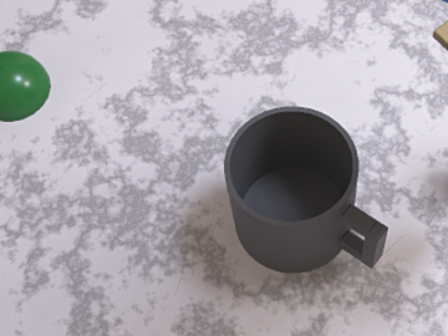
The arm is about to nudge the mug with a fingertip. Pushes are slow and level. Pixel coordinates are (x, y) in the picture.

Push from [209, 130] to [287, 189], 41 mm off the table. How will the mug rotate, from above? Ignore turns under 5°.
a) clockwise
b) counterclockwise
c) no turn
c
